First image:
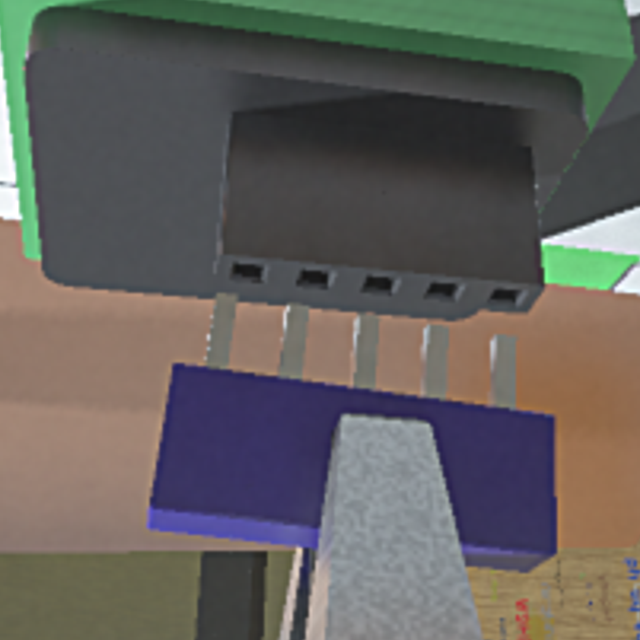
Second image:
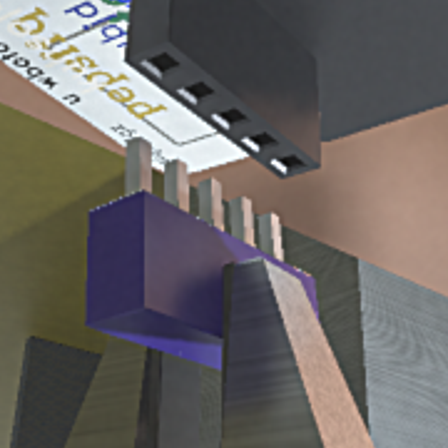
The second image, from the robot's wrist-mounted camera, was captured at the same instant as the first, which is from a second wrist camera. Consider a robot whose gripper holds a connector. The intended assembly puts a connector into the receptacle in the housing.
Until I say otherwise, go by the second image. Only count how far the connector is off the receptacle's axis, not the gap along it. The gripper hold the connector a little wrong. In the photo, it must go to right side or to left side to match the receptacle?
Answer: Right side
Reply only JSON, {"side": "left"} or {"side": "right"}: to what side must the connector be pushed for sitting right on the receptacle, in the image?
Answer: {"side": "right"}
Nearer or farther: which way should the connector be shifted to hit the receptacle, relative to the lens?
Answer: Nearer
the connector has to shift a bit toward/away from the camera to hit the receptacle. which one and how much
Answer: toward, 5.7 mm
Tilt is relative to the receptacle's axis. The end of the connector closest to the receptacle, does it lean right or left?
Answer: It leans left.
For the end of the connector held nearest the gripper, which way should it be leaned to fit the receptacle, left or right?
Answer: left
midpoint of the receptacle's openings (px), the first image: x=380, y=285
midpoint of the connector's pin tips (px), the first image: x=367, y=319
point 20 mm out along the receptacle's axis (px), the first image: x=382, y=443
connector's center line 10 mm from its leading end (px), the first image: x=361, y=403
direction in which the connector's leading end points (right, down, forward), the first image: [0.06, -0.87, 0.50]
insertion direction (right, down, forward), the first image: [-0.01, -0.85, 0.53]
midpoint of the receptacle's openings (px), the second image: x=231, y=118
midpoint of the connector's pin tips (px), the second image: x=209, y=182
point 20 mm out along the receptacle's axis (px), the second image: x=228, y=246
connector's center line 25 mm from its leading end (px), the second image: x=218, y=353
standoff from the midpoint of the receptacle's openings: 7.7 mm
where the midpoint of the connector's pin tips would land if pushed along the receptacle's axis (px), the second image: x=211, y=138
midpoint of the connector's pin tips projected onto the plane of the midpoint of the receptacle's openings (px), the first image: x=367, y=260
